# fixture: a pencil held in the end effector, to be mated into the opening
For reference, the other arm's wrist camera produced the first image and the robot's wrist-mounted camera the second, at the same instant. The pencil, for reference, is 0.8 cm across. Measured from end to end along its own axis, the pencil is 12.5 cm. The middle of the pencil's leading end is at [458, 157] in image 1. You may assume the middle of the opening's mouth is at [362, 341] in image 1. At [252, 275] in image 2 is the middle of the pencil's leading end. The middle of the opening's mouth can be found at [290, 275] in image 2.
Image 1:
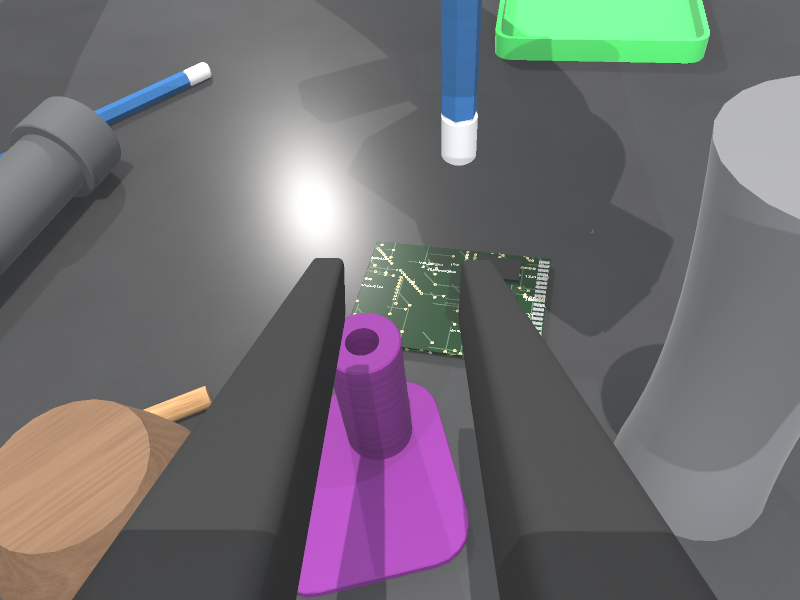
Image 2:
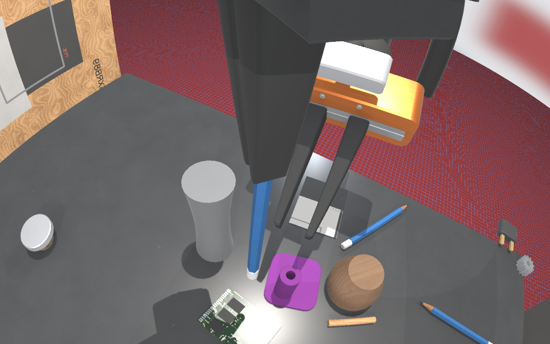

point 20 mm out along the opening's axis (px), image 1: [351, 286]
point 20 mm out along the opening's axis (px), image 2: [295, 266]
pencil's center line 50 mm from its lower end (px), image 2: [256, 240]
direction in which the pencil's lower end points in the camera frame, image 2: [-0.12, 0.71, 0.70]
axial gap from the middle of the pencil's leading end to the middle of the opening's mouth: 32.8 mm
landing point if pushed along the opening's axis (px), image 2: [250, 289]
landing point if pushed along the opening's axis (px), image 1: [460, 257]
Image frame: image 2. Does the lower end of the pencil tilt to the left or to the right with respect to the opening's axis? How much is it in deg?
right, 1 degree
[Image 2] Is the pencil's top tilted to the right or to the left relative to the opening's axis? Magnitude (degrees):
left, 1 degree
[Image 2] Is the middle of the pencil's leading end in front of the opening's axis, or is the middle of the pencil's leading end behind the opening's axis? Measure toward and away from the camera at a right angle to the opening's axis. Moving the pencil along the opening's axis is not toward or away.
in front
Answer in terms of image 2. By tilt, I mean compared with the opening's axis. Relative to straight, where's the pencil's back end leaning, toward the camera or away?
It's leaning away from the camera.
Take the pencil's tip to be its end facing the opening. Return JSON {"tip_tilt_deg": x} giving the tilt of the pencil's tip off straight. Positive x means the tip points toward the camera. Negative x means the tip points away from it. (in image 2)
{"tip_tilt_deg": 2}
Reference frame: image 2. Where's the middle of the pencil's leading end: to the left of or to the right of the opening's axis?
left
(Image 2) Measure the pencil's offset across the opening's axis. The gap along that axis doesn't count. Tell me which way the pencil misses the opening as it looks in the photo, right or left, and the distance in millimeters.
Left, 28.8 millimeters
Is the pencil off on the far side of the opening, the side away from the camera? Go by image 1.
Yes
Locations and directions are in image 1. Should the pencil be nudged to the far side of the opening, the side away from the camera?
No
